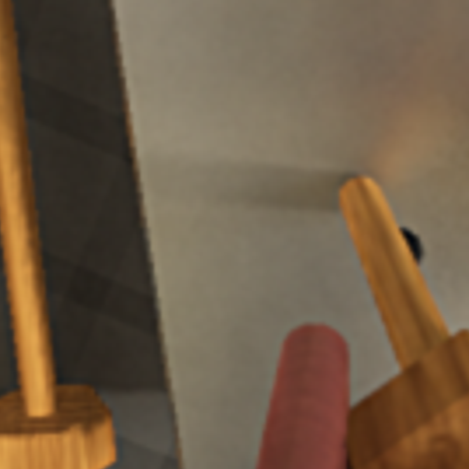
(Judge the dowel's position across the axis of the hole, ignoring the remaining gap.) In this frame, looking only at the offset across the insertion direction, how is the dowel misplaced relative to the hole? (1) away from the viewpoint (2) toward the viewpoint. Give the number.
2

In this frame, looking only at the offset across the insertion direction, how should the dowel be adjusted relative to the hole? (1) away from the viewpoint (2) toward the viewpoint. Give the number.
1

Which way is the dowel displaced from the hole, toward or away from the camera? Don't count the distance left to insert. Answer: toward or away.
toward

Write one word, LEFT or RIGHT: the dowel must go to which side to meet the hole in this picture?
RIGHT

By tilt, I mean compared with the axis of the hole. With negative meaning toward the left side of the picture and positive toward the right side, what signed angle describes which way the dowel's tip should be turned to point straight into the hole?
+9°

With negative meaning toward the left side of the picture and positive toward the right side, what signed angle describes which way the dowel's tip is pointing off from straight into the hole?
-9°

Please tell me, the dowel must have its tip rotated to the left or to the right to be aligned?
To the right.
